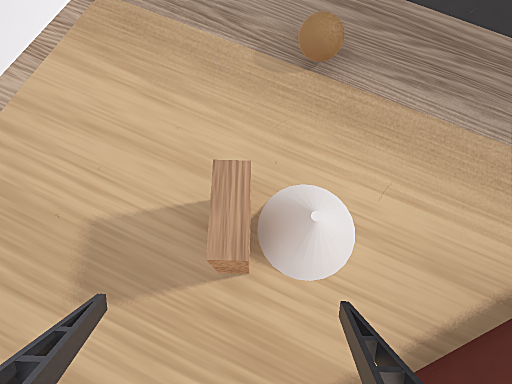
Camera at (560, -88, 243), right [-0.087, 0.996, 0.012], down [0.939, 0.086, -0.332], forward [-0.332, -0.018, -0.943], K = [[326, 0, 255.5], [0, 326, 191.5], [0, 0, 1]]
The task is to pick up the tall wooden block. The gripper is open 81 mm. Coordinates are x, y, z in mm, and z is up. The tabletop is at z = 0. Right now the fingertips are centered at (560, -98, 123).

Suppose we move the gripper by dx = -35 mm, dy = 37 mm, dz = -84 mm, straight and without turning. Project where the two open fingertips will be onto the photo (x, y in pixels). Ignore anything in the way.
(235, 250) and (365, 254)

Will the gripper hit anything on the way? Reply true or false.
true

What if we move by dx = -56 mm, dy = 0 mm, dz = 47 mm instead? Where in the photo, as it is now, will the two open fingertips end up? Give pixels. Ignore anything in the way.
(82, 81) and (384, 91)

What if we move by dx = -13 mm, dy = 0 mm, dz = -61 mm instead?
(159, 277) and (310, 282)
